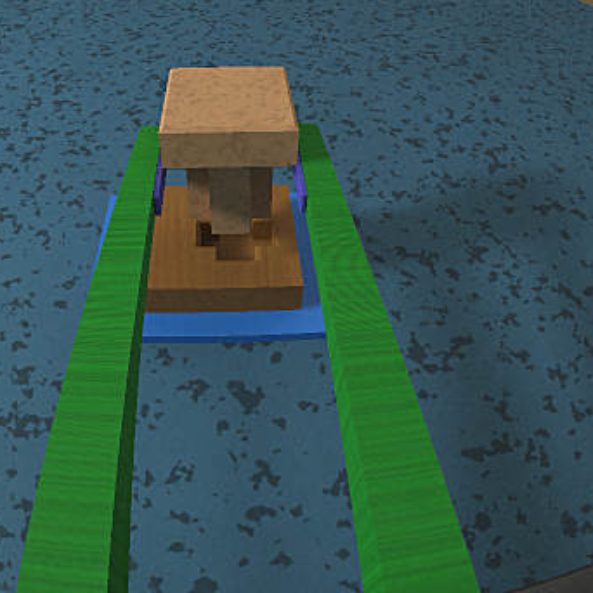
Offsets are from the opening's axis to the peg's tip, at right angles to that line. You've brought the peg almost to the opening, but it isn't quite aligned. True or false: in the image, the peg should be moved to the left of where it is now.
False

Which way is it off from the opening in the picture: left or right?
Left

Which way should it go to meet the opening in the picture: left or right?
Right

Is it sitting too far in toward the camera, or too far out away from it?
Too far in toward the camera

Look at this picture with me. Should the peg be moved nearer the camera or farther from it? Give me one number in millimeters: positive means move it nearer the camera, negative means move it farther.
-3.4 mm

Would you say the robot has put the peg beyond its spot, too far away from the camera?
No
